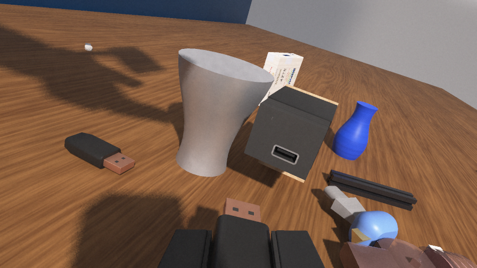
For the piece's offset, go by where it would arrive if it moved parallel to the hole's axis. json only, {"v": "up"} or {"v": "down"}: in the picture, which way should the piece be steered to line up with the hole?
{"v": "down"}

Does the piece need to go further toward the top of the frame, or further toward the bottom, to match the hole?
Further toward the bottom

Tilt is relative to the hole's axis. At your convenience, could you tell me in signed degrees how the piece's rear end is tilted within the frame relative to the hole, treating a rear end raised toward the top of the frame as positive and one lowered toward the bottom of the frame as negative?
-4°

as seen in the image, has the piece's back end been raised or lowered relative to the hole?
it's been lowered.

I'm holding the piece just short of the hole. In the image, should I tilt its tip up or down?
Down

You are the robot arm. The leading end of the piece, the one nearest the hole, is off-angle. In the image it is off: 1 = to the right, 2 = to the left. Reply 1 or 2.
2

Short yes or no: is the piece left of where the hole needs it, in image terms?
Yes
